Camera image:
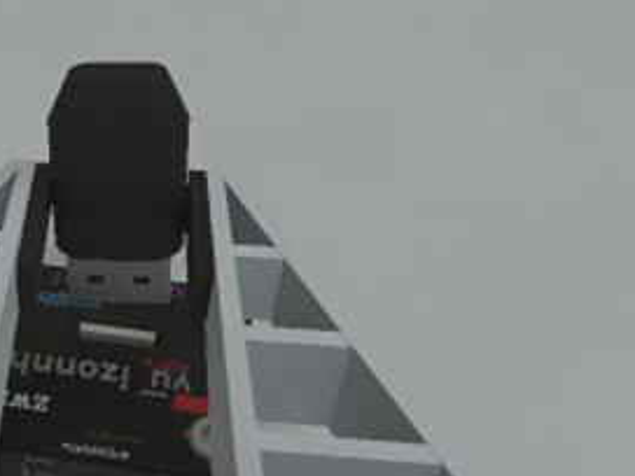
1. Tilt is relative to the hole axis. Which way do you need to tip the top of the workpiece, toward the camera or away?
toward

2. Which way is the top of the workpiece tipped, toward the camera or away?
away

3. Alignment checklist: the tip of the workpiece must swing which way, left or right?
left

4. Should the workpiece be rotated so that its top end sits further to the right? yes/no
yes
